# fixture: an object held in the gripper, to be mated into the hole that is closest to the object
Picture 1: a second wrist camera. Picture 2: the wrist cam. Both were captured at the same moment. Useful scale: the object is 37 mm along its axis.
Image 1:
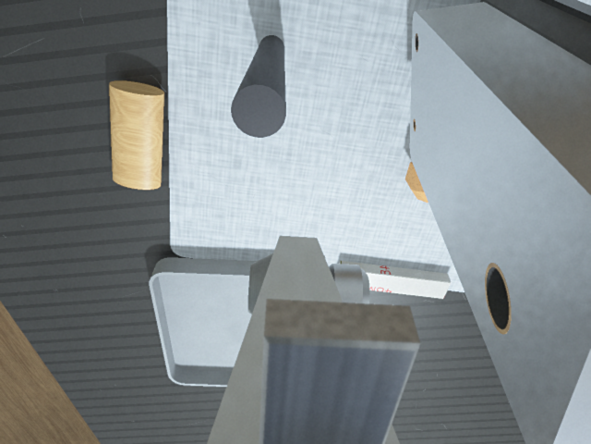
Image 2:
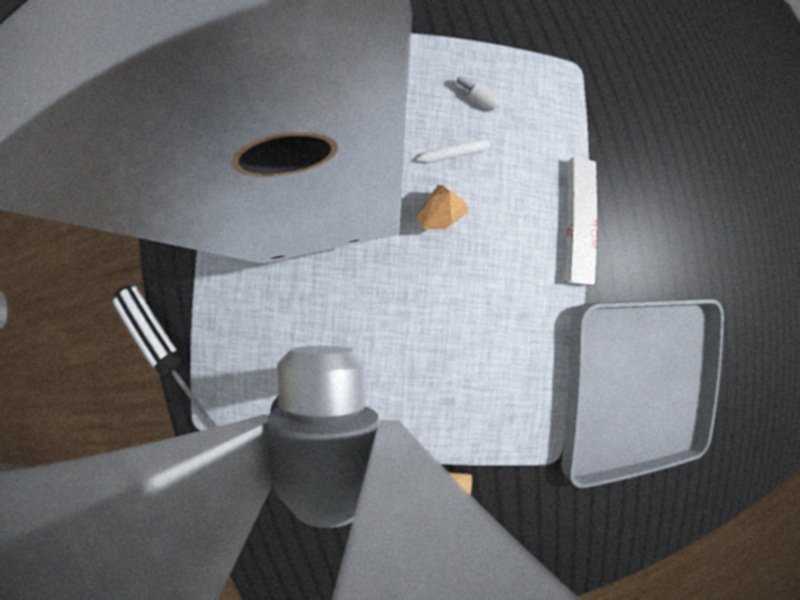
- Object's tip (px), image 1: (365, 293)
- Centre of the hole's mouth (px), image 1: (497, 298)
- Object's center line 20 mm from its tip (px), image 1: (303, 290)
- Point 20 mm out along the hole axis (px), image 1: (430, 303)
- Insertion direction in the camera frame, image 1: [0.99, -0.09, -0.09]
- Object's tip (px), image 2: (321, 349)
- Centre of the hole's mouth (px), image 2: (284, 156)
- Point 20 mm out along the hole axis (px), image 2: (299, 254)
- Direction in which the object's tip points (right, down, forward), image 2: [0.01, -1.00, 0.00]
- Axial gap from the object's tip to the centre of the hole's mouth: 39.1 mm
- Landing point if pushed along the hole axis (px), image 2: (290, 166)
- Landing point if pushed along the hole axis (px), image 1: (491, 283)
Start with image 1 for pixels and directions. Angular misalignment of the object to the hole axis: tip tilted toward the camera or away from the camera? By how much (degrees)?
9 deg away
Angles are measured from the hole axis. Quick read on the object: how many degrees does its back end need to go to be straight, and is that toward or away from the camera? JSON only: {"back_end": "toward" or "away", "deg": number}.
{"back_end": "away", "deg": 9}
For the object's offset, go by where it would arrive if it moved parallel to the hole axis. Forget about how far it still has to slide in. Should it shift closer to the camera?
Yes
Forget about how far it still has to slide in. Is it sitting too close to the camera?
No
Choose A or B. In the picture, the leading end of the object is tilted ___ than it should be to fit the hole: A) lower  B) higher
A
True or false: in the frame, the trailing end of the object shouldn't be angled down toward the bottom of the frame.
False
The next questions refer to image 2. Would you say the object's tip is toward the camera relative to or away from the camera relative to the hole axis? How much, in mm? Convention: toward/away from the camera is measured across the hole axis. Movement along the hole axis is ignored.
5.6 mm away
